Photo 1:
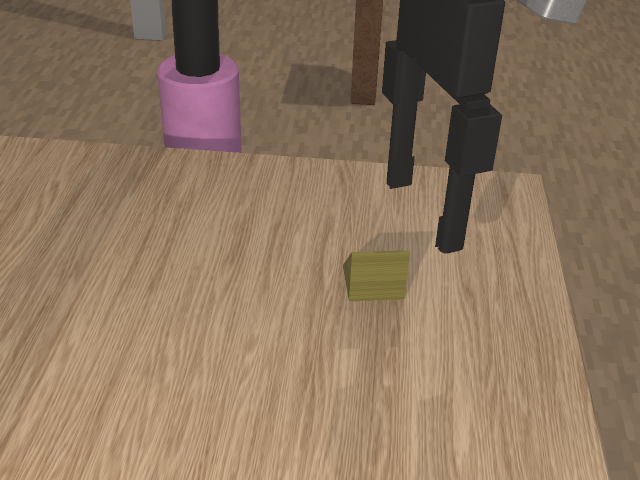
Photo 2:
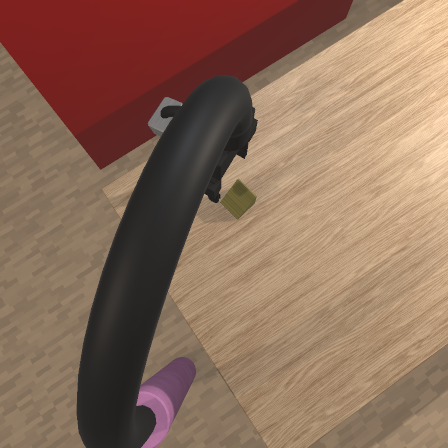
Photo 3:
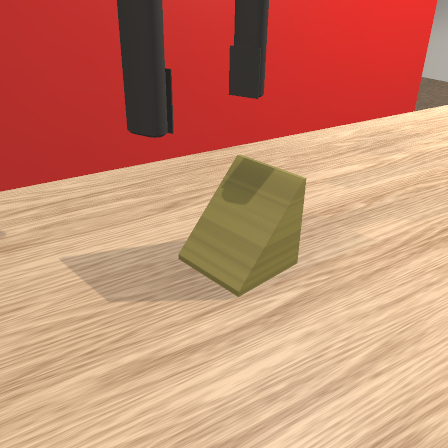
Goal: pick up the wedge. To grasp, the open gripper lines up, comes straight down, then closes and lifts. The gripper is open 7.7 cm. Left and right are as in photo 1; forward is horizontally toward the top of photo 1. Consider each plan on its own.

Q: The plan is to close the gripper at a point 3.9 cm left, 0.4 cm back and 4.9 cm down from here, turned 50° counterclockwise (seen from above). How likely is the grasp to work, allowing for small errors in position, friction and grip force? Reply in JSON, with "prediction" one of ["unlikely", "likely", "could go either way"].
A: {"prediction": "likely"}

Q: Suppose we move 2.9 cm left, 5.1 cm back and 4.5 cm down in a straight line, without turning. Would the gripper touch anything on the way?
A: Yes

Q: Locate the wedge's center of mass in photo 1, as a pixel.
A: (375, 272)

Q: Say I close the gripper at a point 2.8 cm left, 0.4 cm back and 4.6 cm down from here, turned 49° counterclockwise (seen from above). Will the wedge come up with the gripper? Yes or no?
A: Yes

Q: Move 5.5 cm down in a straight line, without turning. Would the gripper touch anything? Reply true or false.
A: false

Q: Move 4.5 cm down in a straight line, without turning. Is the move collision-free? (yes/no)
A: yes
